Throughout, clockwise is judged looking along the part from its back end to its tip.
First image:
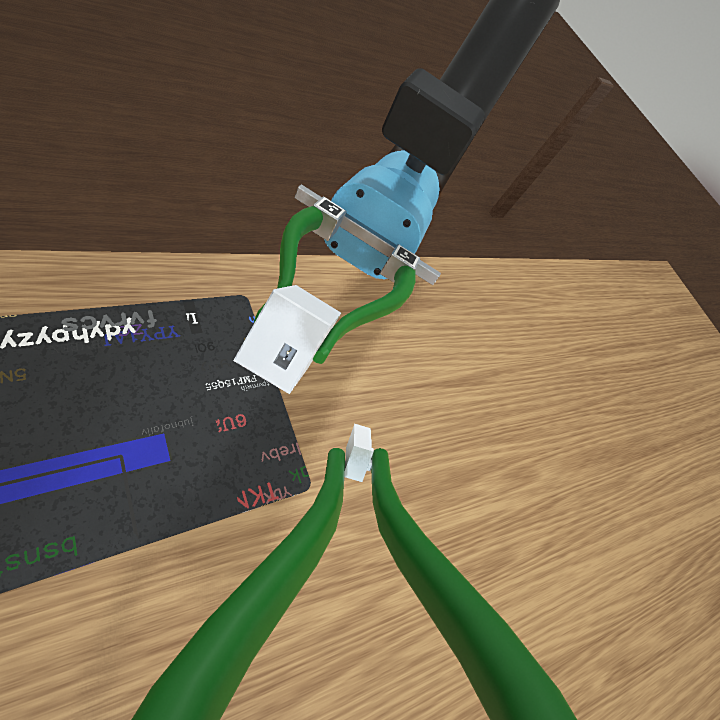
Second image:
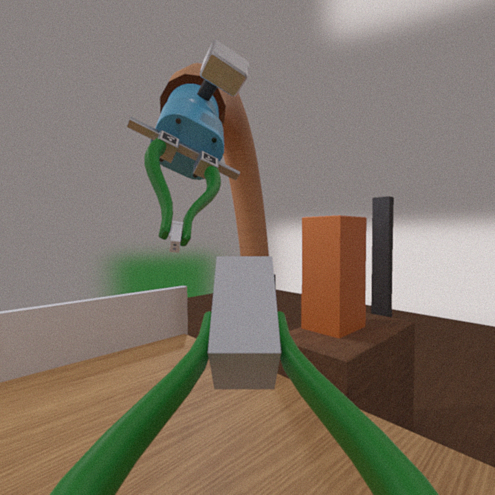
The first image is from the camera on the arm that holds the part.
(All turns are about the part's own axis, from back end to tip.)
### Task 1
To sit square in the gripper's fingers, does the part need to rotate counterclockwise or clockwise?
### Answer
Counterclockwise
